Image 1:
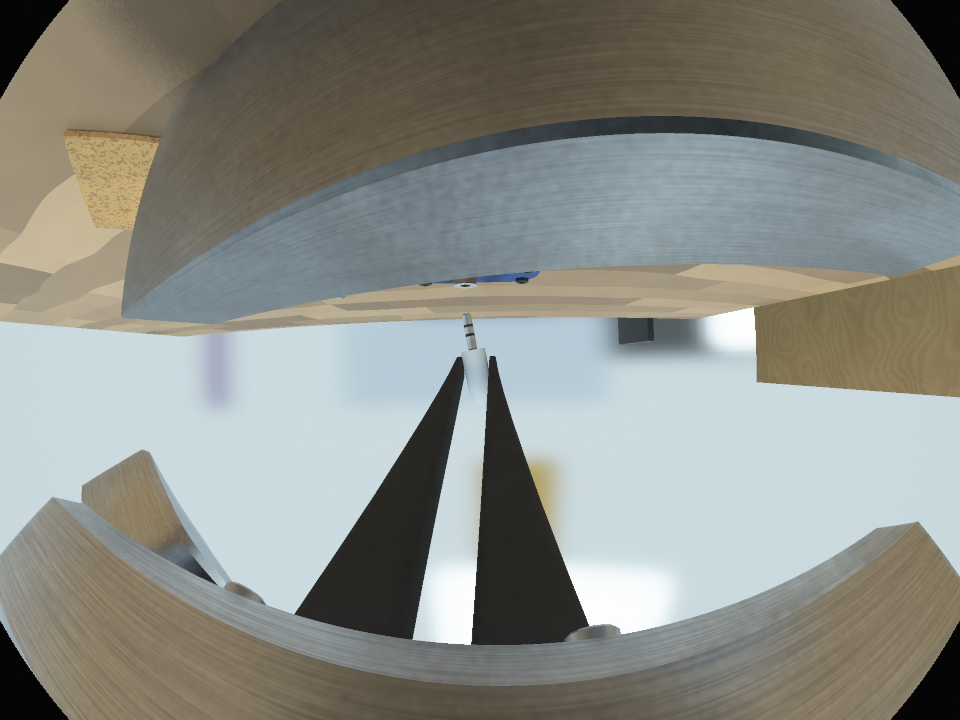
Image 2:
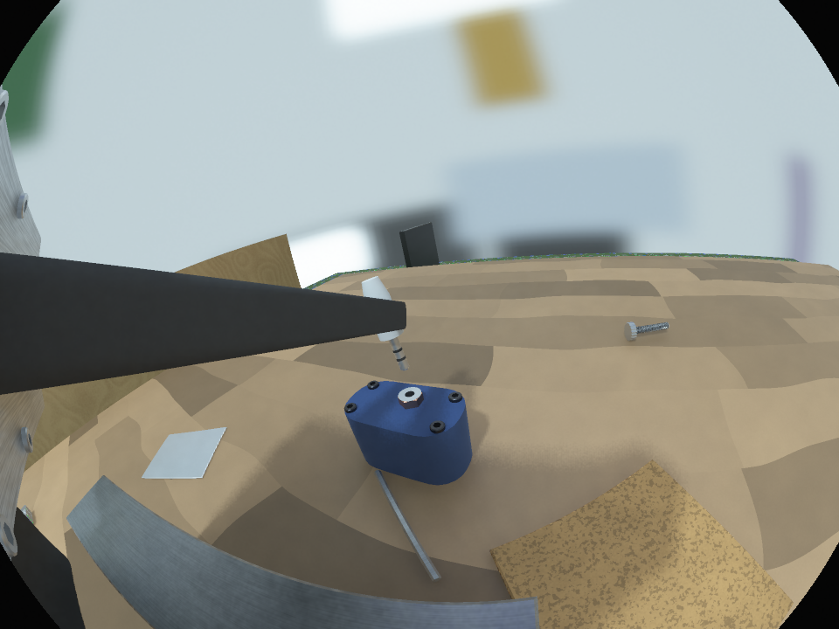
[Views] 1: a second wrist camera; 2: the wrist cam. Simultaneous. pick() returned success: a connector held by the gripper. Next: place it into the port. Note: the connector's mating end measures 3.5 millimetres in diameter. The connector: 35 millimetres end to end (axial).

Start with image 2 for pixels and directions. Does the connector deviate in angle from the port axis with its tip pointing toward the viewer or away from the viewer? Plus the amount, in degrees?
6 degrees toward
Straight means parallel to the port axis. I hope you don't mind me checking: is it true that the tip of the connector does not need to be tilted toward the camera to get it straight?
Yes
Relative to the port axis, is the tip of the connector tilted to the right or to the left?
Right
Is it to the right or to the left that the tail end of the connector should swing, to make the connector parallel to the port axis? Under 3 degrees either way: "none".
Right
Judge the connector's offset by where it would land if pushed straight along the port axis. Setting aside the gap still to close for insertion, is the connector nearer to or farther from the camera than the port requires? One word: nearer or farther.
farther
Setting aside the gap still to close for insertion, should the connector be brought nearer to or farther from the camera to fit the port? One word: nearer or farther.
nearer
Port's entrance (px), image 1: [465, 285]
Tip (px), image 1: [466, 313]
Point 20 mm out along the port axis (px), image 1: [466, 338]
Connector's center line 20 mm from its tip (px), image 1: [475, 365]
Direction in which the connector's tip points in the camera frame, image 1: [-0.19, -0.98, 0.00]
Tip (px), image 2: [405, 368]
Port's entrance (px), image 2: [409, 394]
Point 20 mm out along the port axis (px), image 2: [397, 348]
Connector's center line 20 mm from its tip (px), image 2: [385, 319]
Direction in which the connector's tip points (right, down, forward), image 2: [0.33, 0.91, 0.26]
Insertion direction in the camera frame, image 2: [0.19, 0.92, 0.35]
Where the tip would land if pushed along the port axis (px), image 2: [411, 392]
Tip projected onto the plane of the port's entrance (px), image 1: [465, 286]
